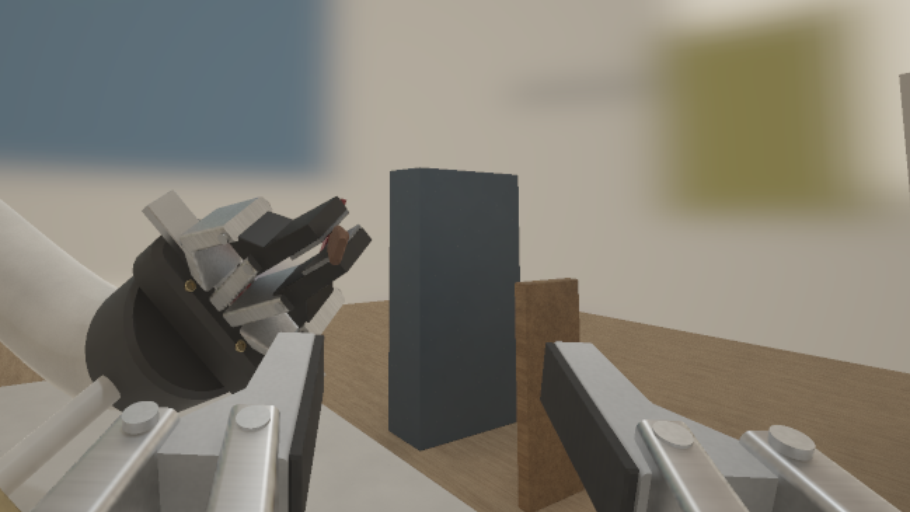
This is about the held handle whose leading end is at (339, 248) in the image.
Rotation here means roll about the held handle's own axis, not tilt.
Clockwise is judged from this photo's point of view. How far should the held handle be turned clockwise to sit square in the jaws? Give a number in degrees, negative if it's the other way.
32

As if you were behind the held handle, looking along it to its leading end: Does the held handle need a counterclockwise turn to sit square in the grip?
Yes

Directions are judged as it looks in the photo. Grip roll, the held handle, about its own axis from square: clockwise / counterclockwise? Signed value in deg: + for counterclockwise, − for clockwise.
32
